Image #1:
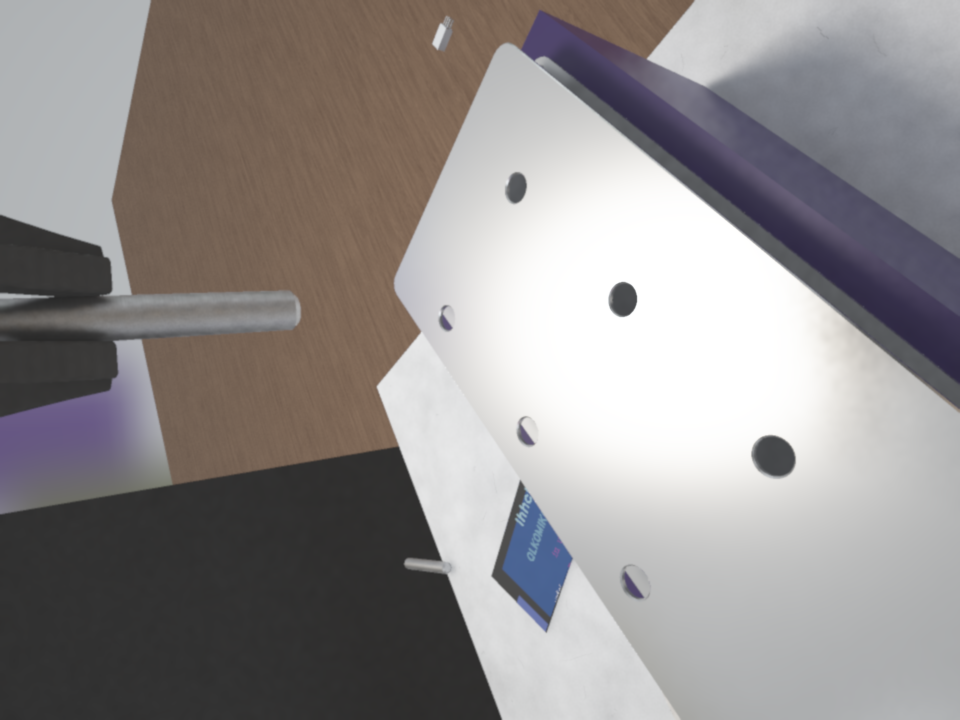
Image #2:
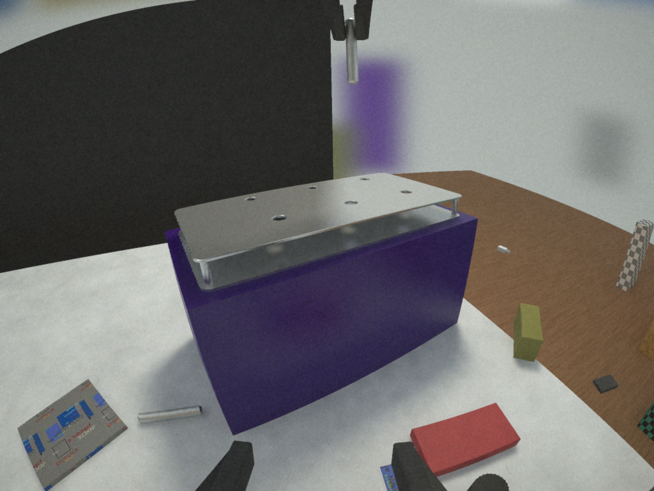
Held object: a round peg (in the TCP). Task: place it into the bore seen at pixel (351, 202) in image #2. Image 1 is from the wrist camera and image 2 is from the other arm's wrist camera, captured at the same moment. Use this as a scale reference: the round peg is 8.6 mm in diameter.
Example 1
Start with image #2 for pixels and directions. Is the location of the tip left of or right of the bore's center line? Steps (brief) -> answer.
Tip at (352, 83), bore at (351, 202)
Gap along the axis ≈ 90.2 mm
Pushed straight in, it lands at (353, 195)
Its miss has a component of 2.4 px right
Scale that way ≈ 1.27 px/mm
Offset = 2.4 / 1.27 = 1.9 mm
=> right
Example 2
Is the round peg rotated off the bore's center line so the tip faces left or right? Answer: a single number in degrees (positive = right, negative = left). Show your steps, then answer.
Tip at (352, 83)
50 mm back along its center line: (350, 25)
If it were straight, that would be at (351, 22)
The difference has a component of 1.1 px left
At about 1.3 px/mm, that's 1.1 / 1.3 = 0.8 mm
Its rear end leans asin(0.8 / 50) = 1° that way, so its tip points right
=> 1
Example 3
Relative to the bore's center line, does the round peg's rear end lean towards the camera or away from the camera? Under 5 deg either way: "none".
away
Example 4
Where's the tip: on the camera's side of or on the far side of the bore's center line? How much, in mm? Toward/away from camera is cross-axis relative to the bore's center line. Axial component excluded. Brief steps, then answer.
Image #2: tip at (352, 83), bore at (351, 202)
Image #1: tip at (296, 309), bore at (622, 299)
Let g be the gap along the axis, d the offset away from image #2's camera, and s the offset to the right in image #2
s ≈ 1.9 mm
In image #2 it looks 92.5 mm out along the axis: 0.96 g + 0.29 d = 92.5
In image #1 it looks 70.3 mm out along the axis: 0.59 g + 0.78 d + 0.21 s = 70.3
Solving: g = 89.8 mm, d = 21.7 mm
=> 21.7 mm to the far side
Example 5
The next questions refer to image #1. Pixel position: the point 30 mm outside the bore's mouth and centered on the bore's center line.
(552, 298)
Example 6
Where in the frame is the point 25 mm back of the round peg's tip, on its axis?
(171, 315)
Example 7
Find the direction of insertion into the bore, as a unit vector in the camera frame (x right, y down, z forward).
[0.75, -0.05, 0.65]
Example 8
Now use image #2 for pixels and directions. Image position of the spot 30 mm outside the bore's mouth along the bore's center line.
(351, 163)
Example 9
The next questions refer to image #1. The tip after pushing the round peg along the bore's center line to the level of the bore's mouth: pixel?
(566, 310)
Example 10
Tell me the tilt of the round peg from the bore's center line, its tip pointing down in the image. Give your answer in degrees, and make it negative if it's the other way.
-3
